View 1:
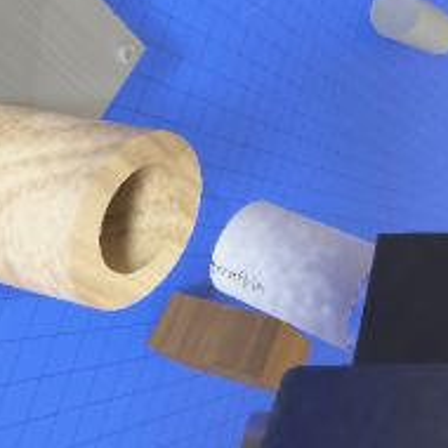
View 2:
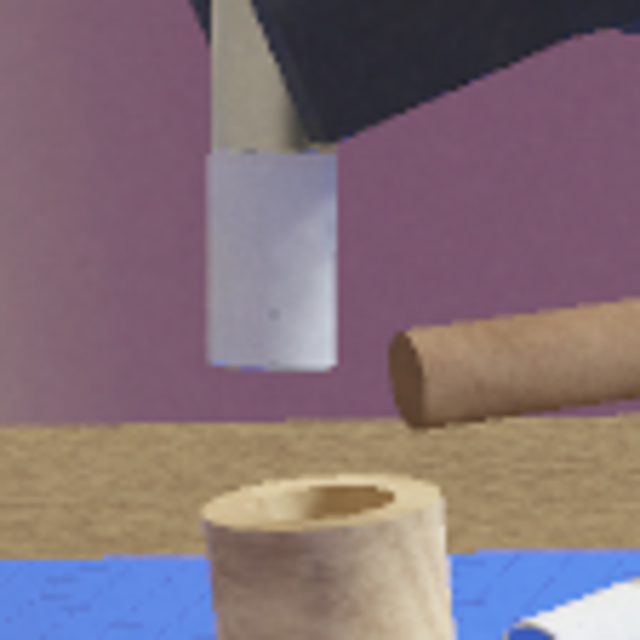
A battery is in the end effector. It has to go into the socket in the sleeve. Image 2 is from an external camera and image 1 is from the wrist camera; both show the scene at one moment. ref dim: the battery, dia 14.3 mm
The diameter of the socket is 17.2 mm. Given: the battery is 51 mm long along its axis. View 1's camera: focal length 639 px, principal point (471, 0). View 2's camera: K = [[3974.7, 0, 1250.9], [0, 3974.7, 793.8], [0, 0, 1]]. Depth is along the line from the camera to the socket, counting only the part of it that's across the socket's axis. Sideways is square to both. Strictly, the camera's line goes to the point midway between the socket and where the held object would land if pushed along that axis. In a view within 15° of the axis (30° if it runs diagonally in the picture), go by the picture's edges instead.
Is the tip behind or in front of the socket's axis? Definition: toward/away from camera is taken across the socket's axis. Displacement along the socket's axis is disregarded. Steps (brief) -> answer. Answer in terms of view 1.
View 1: tip at (243, 244), socket at (143, 217)
View 2: tip at (270, 366), socket at (322, 502)
Let g be the gap along the axis, d the offset away from view 1's camera, and s the offset downward in view 1
s ≈ 0.9 mm
In view 1 it looks 15.6 mm out along the axis: 0.78 g + 0.62 d = 15.6
In view 2 it looks -4.2 mm across the axis (right is positive): -0.93 d + 0.36 s = -4.2
Solving: g = 16.1 mm, d = 4.9 mm
Final answer: Behind

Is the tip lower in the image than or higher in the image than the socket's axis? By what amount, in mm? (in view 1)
Lower, 0.9 mm

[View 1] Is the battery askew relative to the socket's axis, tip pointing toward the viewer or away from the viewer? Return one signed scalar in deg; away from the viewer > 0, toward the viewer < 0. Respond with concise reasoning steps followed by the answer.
Tip at (243, 244)
20 mm back along its center line: (347, 289)
If it were straight, that would be at (357, 269)
The difference has a component of 3.2 px toward the viewer
At about 2.45 px/mm, that's 3.2 / 2.45 = 1.3 mm
Its tail end leans asin(1.3 / 20) = 4° that way, so its tip points away from the viewer
Final answer: 4

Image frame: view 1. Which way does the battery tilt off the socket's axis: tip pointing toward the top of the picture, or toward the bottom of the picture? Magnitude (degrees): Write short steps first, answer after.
Tip at (243, 244)
20 mm back along its center line: (347, 289)
If it were straight, that would be at (357, 269)
The difference has a component of 22.1 px toward the bottom of the picture
At about 7.35 px/mm, that's 22.1 / 7.35 = 3.0 mm
Its tail end leans asin(3.0 / 20) = 9° that way, so its tip points toward the top of the picture
Final answer: Up, 9 degrees
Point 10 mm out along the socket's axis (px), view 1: (196, 228)
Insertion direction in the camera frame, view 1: [-0.96, -0.09, 0.26]
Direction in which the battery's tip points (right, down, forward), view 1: [-0.91, -0.19, 0.38]
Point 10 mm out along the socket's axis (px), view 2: (313, 418)
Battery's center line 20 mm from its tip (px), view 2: (273, 192)
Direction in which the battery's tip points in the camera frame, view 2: [-0.06, 0.98, 0.17]
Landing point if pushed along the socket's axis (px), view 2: (284, 500)
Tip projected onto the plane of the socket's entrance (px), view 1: (160, 226)

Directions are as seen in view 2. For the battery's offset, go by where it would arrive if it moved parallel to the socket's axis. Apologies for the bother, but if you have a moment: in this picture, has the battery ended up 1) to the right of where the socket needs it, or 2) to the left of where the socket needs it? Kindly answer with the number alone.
2
